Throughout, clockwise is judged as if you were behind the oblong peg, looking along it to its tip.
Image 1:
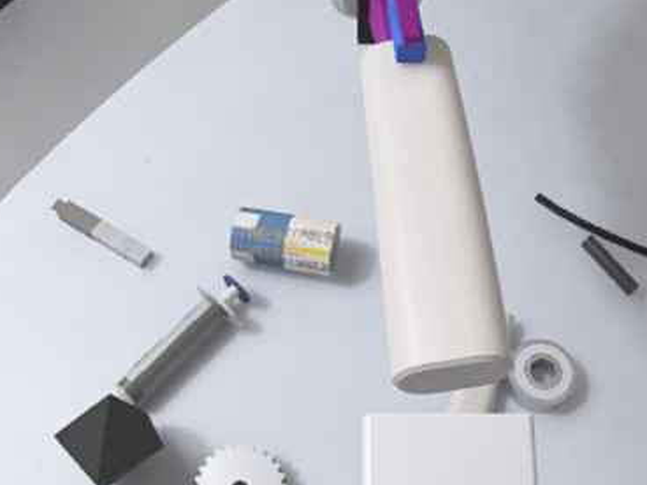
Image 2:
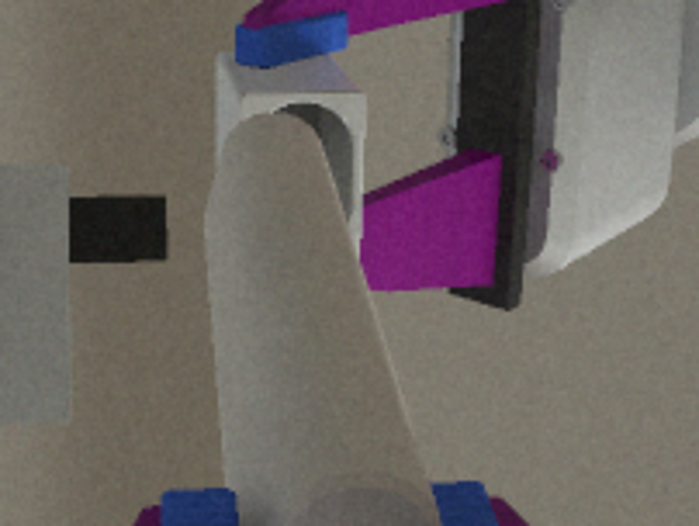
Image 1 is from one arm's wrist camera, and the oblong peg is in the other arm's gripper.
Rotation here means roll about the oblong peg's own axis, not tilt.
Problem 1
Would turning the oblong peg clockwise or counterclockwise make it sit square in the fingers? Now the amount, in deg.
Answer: Counterclockwise, 14 degrees

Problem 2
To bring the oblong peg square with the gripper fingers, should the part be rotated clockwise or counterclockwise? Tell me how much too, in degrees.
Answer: Counterclockwise, 14 degrees

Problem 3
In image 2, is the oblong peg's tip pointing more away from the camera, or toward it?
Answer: Away
